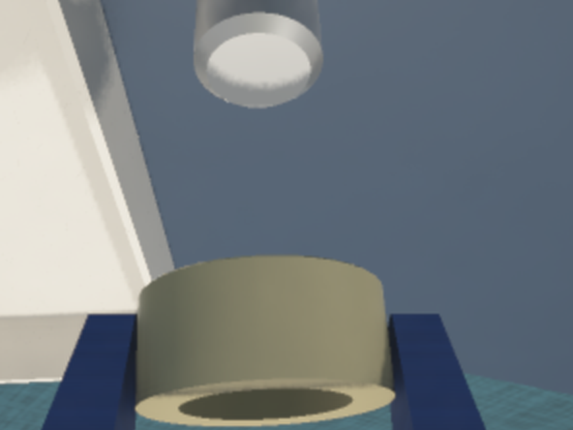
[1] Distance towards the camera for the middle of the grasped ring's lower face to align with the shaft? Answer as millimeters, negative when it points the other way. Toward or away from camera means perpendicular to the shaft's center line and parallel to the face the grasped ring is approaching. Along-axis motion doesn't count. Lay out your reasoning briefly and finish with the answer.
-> Leading end at (260, 296), shaft at (258, 72)
Gap along the axis ≈ 37.5 mm
Pushed straight on, it lands at (256, 76)
Its miss has a component of 4.6 px further from the camera
Scale that way ≈ 4.73 px/mm
Offset = 4.6 / 4.73 = 1.0 mm
Answer: +1.0
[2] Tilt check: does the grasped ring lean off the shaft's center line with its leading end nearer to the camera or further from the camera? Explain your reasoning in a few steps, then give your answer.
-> If it were straight, the grasped ring would be seen about 61° from end-on
It's seen about 73° from end-on
Its rear end leans 73 - 61 = 12° further from the camera, so its leading end points nearer to the camera
Answer: nearer
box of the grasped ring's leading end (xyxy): [138, 253, 381, 328]
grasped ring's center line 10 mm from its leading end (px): (264, 378)
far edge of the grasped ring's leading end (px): (260, 328)
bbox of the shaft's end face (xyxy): [206, 33, 310, 107]
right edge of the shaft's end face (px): (310, 71)
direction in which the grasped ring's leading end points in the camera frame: [-0.05, -0.90, 0.43]
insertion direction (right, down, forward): [-0.02, -0.80, 0.60]
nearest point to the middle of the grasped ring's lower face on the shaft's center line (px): (263, 292)
